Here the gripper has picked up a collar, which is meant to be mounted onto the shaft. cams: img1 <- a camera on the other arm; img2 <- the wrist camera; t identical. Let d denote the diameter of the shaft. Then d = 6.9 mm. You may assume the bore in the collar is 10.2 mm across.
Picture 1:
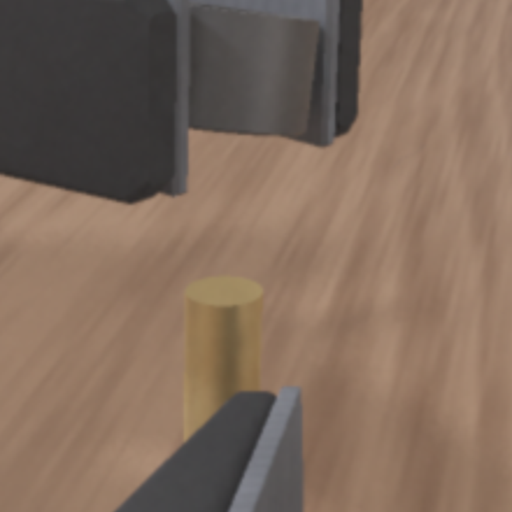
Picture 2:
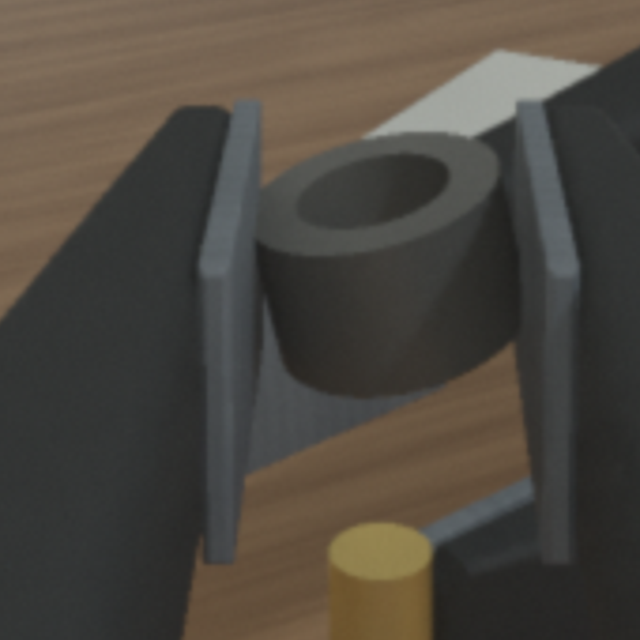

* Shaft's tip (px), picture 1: (224, 290)
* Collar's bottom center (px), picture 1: (209, 122)
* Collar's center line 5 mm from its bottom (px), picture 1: (216, 65)
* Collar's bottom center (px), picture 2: (405, 328)
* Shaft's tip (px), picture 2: (380, 550)
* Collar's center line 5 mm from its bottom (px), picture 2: (389, 259)
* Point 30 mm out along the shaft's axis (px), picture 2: (380, 120)
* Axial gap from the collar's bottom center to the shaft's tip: 16 mm
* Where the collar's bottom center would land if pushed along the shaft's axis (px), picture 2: (405, 555)
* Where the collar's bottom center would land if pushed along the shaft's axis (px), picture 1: (206, 294)

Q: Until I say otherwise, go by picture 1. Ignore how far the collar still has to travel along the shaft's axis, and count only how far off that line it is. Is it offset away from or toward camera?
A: Toward

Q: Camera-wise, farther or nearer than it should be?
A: Nearer

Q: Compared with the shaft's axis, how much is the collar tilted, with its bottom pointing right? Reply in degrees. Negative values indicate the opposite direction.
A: -6

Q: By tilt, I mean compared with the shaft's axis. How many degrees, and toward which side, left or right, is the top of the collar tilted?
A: 6 degrees, right

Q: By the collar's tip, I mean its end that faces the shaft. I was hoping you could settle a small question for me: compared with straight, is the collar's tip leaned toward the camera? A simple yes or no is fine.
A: Yes

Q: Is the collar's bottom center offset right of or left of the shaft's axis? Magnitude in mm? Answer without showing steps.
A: Left, 2 mm

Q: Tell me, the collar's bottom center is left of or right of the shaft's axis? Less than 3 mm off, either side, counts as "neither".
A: neither

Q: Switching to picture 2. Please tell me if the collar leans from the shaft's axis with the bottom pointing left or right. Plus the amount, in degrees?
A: Right, 12°

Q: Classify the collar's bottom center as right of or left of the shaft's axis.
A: Right

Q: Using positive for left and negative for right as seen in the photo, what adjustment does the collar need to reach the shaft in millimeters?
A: +2 mm

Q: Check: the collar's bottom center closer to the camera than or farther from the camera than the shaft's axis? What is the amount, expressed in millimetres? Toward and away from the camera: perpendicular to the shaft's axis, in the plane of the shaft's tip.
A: Closer, 1 mm

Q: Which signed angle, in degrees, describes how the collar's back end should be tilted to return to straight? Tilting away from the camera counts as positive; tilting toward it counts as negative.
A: +4°

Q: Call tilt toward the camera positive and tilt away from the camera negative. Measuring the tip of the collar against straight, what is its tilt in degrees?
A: -4°
